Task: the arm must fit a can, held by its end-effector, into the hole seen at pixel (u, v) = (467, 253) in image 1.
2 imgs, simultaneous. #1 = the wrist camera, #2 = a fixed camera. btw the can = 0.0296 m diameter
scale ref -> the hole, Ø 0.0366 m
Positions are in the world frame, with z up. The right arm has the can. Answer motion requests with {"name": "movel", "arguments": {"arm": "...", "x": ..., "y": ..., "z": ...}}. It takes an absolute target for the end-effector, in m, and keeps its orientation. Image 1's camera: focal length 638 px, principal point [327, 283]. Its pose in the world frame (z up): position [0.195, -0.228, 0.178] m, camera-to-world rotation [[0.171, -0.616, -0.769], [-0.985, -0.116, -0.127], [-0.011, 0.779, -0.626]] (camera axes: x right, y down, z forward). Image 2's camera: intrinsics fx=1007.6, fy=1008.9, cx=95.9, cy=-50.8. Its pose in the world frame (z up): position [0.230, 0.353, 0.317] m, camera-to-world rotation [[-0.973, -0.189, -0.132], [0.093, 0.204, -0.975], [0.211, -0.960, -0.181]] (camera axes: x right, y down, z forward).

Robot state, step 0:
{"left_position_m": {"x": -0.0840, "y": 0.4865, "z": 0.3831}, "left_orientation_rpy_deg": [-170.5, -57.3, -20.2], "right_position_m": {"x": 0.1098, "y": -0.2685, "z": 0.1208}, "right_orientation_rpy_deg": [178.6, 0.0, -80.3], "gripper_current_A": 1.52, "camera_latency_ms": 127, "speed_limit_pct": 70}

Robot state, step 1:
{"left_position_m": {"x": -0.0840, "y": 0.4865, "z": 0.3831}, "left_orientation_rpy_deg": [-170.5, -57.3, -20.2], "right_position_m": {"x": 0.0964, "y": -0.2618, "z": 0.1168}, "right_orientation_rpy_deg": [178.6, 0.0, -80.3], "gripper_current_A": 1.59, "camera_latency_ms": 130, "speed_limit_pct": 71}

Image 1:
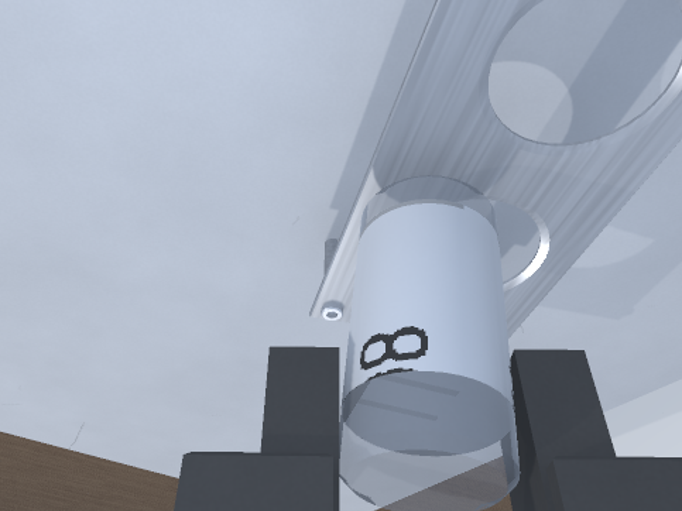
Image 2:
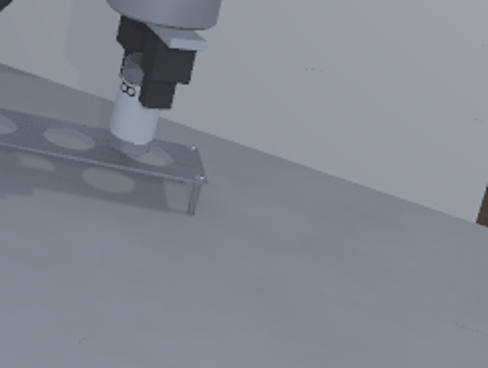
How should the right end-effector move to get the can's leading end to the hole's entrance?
{"name": "movel", "arguments": {"arm": "right", "x": 0.0781, "y": -0.2788, "z": 0.1077}}
